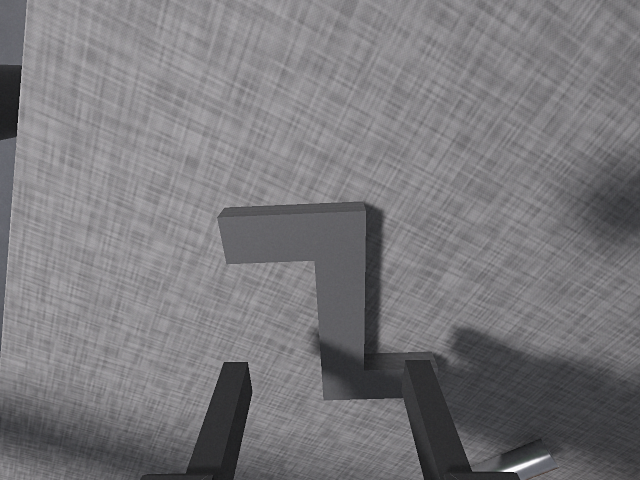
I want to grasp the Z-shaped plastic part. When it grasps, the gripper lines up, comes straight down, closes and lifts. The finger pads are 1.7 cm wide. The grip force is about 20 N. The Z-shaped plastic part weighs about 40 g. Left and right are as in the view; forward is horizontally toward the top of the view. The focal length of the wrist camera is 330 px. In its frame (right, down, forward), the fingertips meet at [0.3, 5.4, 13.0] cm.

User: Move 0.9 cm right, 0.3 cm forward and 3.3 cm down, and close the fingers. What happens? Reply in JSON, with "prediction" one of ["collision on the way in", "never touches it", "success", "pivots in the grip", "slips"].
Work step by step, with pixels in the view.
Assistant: Open fingertips: [282, 316] and [407, 314]
Their height above the table: 0.7 cm
Way in: clear.
The fingers overlap it by 0.4 cm from their tips.
Width at the pads: 2.1 cm
Once gripped, the pads press on it head-on.
Weight: about 40 g
Center of mass: [340, 312], 0.1 cm horizontally from the middle of where it's gripped
The pads can hold that.
Answer: {"prediction": "success"}

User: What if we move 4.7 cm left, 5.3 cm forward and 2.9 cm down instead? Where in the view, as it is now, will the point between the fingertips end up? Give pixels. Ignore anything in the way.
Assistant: [210, 223]
